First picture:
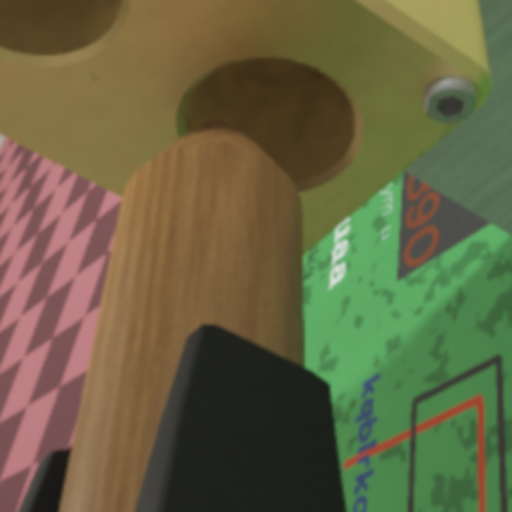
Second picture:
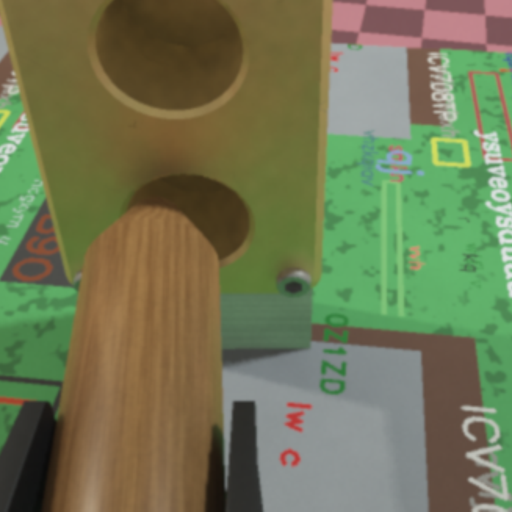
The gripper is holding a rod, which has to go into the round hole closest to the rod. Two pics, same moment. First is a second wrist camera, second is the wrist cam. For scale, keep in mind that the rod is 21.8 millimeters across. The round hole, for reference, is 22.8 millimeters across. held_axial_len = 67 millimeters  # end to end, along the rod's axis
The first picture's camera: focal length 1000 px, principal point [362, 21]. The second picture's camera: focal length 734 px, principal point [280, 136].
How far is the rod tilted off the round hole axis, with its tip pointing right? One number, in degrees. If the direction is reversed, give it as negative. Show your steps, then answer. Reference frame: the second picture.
Tip at [155, 213]
50 mm back along its center line: [136, 489]
If it were straight, that would be at [100, 489]
The difference has a component of 36.5 px right
At about 8.21 px/mm, that's 36.5 / 8.21 = 4.4 mm
Its rear end leans asin(4.4 / 50) = 5° that way, so its tip points left
=> -5

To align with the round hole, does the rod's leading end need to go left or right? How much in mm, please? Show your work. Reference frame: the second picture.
Tip at [155, 213], round hole at [187, 225]
Gap along the axis ≈ 1.6 mm
Pushed straight in, it lands at [156, 207]
Its miss has a component of 33.3 px left
Scale that way ≈ 5.56 px/mm
Offset = 33.3 / 5.56 = 6.0 mm
=> 6.0 mm right

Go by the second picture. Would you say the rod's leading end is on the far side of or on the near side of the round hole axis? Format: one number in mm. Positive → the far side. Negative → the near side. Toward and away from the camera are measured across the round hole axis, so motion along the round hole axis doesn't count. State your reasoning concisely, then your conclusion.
The second picture: tip at [155, 213], round hole at [187, 225]
The first picture: tip at [218, 143], round hole at [269, 129]
Let g be the gap along the axis, d the offset away from the second picture's camera, and s the offset to the right in the second picture
s ≈ -6.0 mm
In the second picture it looks -1.4 mm out along the axis: 0.69 g + 0.72 d + 0.02 s = -1.4
In the first picture it looks -6.6 mm across the axis (right is positive): 0.72 d + 0.7 s = -6.6
Solving: g = 1.6 mm, d = -3.3 mm
=> -3.3

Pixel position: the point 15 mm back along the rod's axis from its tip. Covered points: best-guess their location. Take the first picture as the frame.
[211, 224]

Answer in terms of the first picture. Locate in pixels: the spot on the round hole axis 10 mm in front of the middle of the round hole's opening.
[264, 183]

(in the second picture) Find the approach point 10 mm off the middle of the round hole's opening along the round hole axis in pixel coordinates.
[181, 265]

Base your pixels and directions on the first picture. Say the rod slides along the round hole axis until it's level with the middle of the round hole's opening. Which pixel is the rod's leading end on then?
[219, 135]
